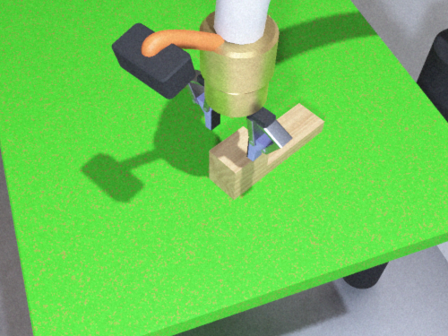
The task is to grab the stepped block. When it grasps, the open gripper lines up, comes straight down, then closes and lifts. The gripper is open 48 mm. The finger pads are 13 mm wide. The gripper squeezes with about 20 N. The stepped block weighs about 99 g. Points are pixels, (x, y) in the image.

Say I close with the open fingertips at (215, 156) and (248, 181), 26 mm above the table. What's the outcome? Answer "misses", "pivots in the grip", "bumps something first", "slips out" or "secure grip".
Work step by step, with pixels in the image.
Way in: clear.
The fingers overlap it by 23 mm from their tips.
Width at the pads: 39 mm
Once gripped, the pads press on it head-on.
Weight: about 99 g
Center of mass: (256, 152), 41 mm horizontally from the middle of where it's gripped
The pads can hold that.
Answer: secure grip
